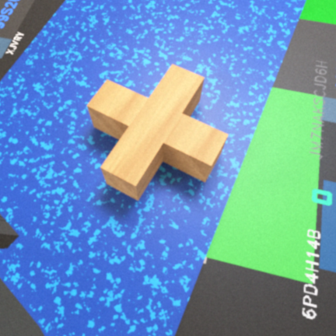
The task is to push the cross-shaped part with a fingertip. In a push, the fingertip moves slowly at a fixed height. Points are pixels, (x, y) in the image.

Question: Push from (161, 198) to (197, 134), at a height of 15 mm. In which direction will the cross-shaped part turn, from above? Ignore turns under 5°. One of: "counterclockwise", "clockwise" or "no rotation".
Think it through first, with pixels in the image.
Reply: In the image, it goes mostly up.
The center of mass is at (155, 130).
The push's line passes right of the center of mass.
Pushing up, right of the center of mass, turns it counterclockwise.
Answer: counterclockwise
